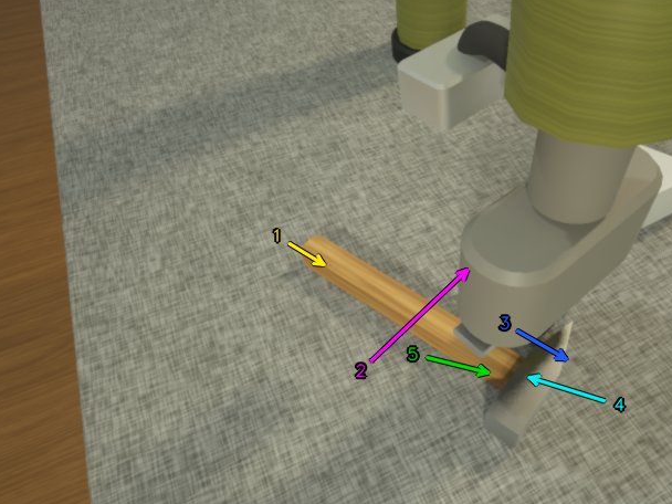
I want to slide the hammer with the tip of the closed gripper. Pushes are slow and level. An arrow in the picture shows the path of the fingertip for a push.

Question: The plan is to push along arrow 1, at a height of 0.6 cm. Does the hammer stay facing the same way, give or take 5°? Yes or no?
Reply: Yes
